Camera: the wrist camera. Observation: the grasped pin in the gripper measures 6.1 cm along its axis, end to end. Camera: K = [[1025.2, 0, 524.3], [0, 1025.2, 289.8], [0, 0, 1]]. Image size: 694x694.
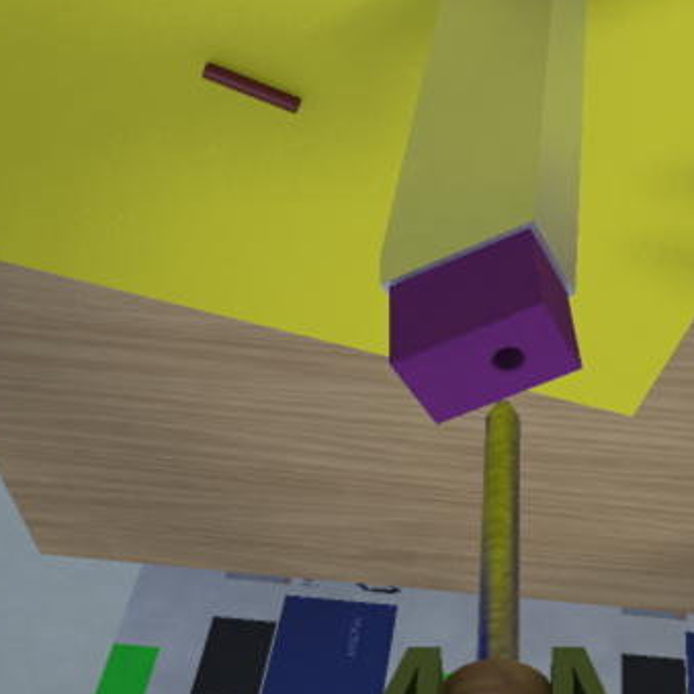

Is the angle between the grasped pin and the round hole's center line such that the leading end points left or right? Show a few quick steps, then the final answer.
Leading end at (503, 405)
30 mm back along its center line: (499, 593)
If it were straight, that would be at (525, 592)
The difference has a component of 25.7 px left
At about 8.52 px/mm, that's 25.7 / 8.52 = 3.0 mm
Its tail end leans asin(3.0 / 30) = 6° that way, so its leading end points right
Final answer: right
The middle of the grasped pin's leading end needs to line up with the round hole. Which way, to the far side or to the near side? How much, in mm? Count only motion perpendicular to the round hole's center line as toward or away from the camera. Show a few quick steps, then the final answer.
Leading end at (503, 405), round hole at (508, 360)
Gap along the axis ≈ 23.6 mm
Pushed straight in, it lands at (490, 294)
Its miss has a component of 67.7 px to the near side
Scale that way ≈ 4.52 px/mm
Offset = 67.7 / 4.52 = 15.0 mm
Final answer: 15.0 mm to the far side
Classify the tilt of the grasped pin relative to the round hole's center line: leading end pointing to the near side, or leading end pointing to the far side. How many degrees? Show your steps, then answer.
If it were straight, the grasped pin would be seen about 47° from end-on
It's seen about 47° from end-on
Its tail end leans 47 - 47 = 0°
Final answer: 0 degrees
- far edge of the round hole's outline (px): (510, 371)
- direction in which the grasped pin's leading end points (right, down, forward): [0.00, -0.65, 0.76]
